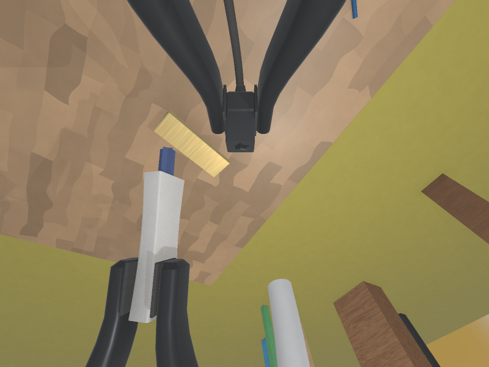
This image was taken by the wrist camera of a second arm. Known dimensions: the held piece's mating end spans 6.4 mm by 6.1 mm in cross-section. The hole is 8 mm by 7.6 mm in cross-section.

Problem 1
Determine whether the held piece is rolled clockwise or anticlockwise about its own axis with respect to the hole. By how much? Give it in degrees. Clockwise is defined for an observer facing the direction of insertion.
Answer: Hard to tell from this view: somewhere between 10° clockwise and 21° anticlockwise. I'd look again from closer, or from another side.

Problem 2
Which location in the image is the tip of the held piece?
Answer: (167, 149)

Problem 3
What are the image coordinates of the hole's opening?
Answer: (240, 146)

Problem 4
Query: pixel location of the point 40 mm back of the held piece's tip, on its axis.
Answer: (159, 244)

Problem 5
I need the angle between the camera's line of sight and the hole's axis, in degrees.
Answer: 67°

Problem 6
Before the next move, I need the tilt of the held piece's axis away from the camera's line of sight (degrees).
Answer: 70°

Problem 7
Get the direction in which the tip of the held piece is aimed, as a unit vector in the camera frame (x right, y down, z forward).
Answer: [0.00, -0.98, 0.22]

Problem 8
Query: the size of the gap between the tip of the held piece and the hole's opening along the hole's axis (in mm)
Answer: 1 mm

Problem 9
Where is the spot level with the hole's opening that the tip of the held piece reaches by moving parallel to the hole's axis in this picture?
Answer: (168, 146)
